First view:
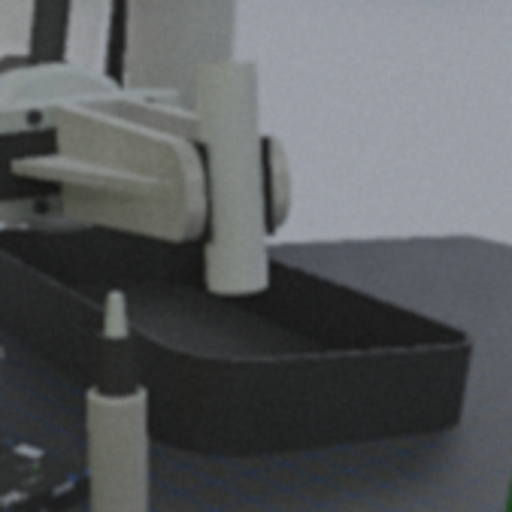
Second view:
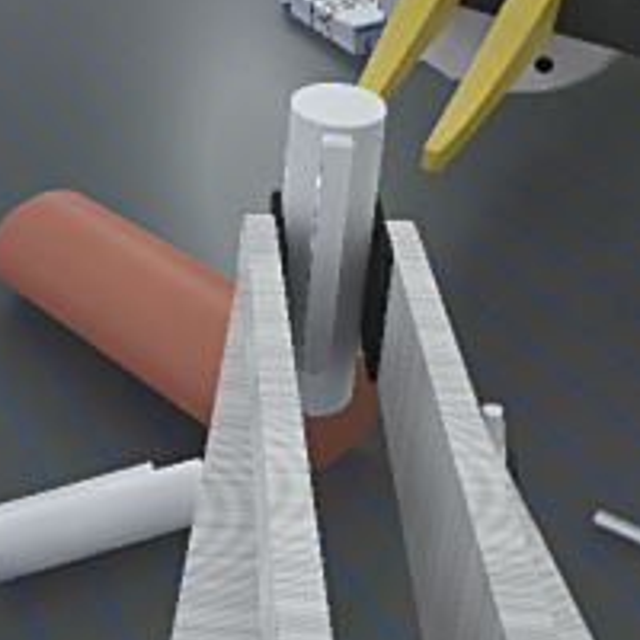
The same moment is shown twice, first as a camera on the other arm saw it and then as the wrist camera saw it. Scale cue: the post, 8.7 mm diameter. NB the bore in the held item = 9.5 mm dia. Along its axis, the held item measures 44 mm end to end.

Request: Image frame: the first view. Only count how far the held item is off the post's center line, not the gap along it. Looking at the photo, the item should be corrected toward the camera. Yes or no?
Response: Yes
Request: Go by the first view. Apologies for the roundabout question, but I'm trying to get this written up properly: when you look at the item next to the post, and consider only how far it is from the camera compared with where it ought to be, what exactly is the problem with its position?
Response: It's too far from the camera
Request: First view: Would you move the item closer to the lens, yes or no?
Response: Yes
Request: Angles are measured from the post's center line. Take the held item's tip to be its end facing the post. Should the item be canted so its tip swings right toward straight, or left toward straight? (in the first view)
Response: Left
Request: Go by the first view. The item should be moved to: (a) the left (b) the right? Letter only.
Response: a
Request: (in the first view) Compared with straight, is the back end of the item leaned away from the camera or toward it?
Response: Away from the camera
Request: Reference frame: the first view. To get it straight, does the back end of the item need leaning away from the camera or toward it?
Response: Toward the camera
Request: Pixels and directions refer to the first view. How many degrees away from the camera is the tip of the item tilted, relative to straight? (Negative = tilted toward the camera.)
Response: -2°
